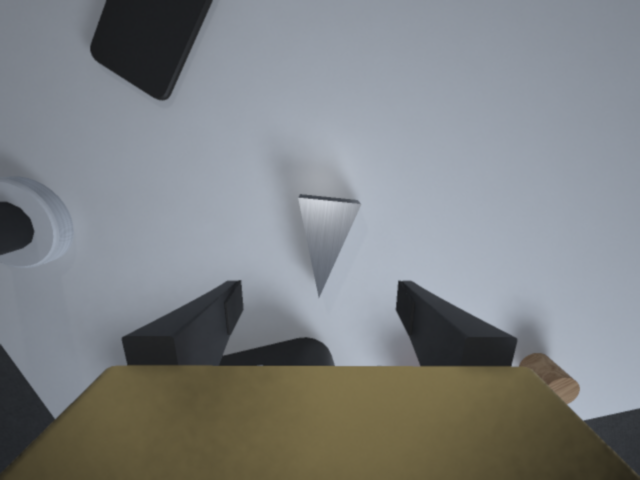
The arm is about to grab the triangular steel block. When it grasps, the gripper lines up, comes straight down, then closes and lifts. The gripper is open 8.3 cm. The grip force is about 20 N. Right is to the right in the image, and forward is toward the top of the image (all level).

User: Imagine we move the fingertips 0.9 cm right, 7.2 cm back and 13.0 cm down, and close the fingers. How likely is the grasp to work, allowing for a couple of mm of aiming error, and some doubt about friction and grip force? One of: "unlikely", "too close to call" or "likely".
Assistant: unlikely

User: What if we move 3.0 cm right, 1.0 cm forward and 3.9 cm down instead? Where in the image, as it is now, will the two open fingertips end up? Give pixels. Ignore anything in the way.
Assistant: (303, 253) and (428, 254)

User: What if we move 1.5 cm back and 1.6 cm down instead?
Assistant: (251, 305) and (388, 306)

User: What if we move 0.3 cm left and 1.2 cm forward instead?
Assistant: (235, 274) and (392, 275)

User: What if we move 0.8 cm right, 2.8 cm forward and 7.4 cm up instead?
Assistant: (187, 332) and (509, 332)
